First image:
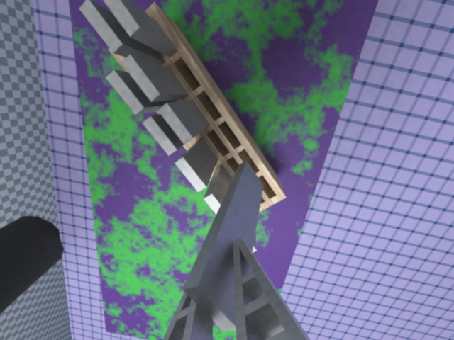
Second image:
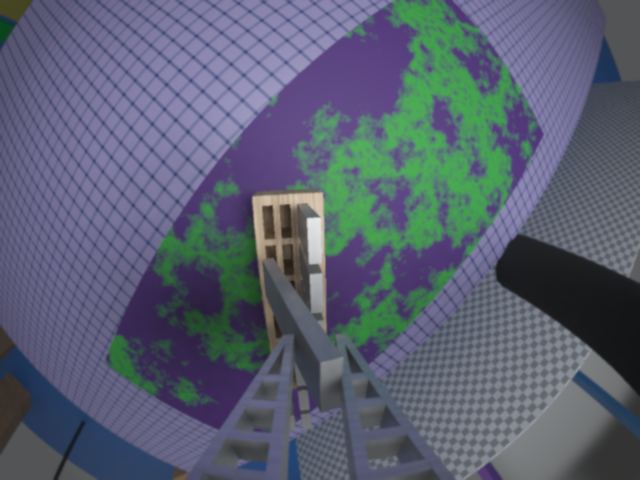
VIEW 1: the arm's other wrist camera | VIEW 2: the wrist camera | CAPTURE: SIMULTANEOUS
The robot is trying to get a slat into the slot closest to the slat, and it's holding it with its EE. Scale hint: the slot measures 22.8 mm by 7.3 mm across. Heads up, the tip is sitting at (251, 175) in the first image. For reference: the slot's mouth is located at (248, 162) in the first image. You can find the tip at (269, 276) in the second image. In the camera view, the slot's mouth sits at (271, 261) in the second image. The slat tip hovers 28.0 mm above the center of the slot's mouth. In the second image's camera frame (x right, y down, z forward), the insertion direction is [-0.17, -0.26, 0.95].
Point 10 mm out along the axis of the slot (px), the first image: (248, 166)
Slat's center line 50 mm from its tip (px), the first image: (236, 224)
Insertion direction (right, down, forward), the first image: [0.08, -0.35, 0.93]
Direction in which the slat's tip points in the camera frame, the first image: [0.24, -0.45, 0.86]
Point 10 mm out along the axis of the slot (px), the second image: (271, 266)
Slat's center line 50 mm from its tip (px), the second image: (292, 321)
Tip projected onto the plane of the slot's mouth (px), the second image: (270, 260)
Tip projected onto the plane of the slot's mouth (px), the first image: (250, 162)
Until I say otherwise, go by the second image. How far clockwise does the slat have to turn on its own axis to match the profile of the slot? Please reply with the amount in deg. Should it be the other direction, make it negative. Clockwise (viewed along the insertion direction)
-1.4
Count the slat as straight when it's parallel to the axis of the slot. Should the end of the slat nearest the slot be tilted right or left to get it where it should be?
right
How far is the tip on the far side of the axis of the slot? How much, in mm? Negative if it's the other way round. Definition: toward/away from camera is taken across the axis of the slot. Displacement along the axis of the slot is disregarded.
-1
